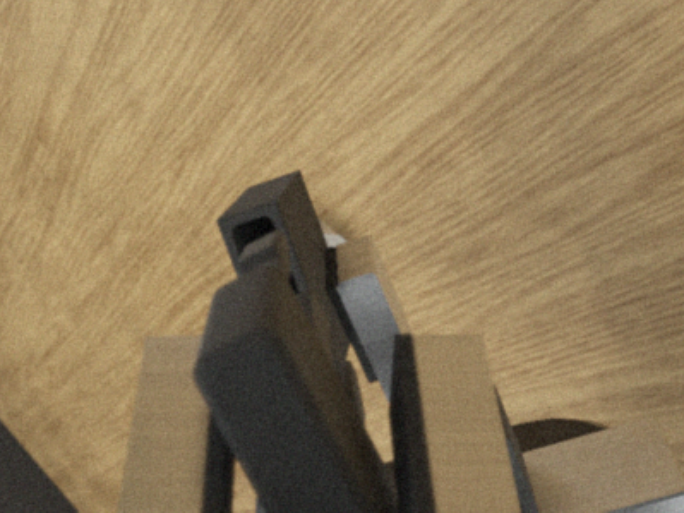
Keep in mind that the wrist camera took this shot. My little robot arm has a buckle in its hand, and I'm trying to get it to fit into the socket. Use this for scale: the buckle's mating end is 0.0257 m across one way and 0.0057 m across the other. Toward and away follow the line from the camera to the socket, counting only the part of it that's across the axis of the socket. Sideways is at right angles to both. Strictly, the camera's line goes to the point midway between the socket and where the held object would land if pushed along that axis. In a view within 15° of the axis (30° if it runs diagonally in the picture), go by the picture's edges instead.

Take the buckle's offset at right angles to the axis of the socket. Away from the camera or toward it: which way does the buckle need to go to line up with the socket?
away
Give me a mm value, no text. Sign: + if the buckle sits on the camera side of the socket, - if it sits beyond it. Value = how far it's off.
7.6
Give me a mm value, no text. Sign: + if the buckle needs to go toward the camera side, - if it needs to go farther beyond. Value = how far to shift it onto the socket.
-7.6
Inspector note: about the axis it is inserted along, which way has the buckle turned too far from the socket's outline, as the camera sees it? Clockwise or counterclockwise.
counterclockwise
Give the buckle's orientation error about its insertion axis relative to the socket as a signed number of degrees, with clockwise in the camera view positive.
-6.9°
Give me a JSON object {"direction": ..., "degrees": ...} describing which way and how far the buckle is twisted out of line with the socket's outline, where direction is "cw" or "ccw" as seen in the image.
{"direction": "ccw", "degrees": 6.9}
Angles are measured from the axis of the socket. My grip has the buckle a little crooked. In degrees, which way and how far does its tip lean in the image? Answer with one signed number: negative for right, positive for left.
7.4°
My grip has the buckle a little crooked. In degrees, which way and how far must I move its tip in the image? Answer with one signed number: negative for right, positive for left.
-7.4°
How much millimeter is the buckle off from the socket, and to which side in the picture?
3.7 mm to the right
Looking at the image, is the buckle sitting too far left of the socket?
No
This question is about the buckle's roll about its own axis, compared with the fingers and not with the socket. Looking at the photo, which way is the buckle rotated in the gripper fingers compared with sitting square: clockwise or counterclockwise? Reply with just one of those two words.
counterclockwise
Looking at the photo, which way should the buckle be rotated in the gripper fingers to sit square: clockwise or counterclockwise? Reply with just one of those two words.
clockwise
